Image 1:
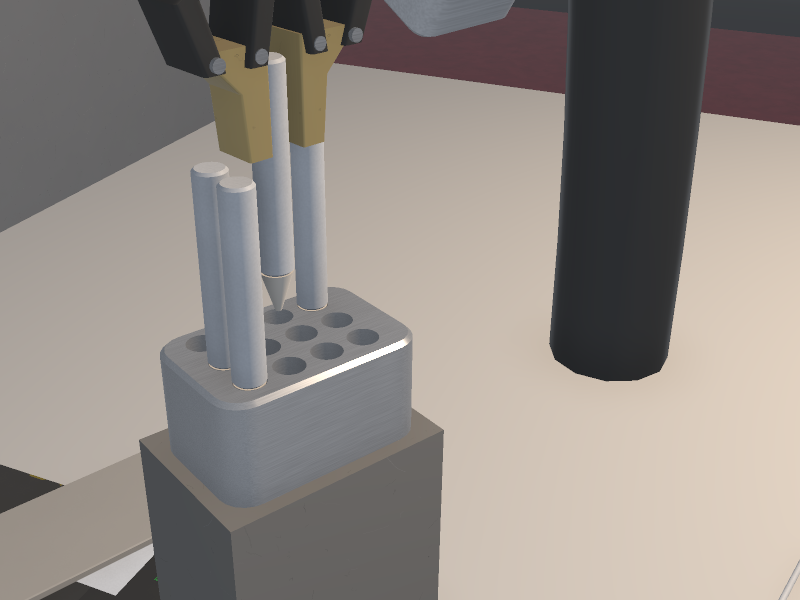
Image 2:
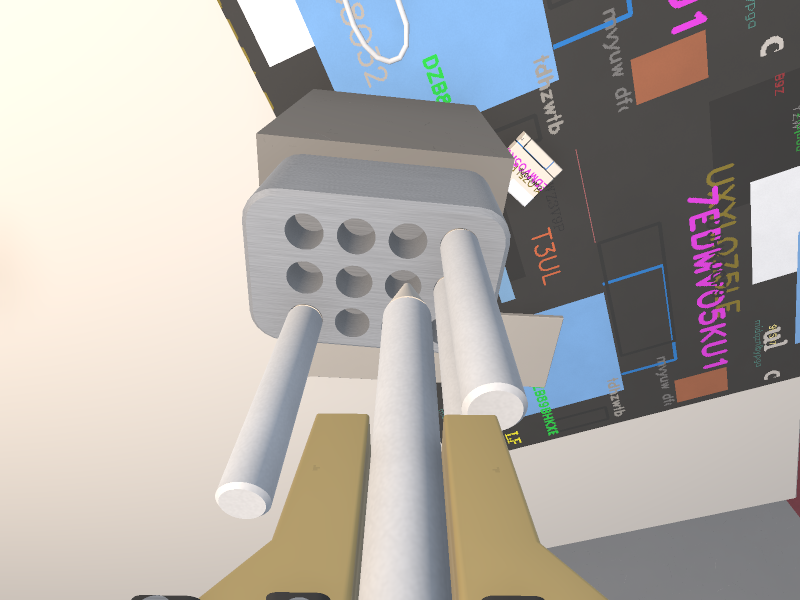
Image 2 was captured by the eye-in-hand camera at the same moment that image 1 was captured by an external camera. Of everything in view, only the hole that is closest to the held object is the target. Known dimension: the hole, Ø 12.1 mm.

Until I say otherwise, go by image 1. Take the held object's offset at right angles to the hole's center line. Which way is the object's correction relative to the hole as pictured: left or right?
Right
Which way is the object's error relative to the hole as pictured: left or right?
Left
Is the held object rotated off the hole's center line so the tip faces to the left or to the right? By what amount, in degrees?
0°
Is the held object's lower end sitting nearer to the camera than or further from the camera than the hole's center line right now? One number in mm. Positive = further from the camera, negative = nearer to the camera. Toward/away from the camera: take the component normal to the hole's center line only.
3.8
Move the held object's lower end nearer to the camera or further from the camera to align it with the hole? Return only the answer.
nearer
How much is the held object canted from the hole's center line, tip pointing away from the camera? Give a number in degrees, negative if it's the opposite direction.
0
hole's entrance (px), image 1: (289, 365)
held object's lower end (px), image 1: (278, 309)
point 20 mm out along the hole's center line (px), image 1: (286, 315)
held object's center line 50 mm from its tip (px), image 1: (271, 173)
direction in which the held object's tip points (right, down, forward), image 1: [-0.01, 0.88, 0.47]
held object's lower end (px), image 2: (407, 286)
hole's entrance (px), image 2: (408, 241)
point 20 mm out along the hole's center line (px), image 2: (407, 270)
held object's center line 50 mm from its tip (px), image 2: (406, 414)
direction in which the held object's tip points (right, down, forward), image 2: [0.02, -0.52, 0.85]
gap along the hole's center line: 20.6 mm
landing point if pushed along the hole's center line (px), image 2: (407, 254)
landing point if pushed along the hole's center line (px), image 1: (281, 360)
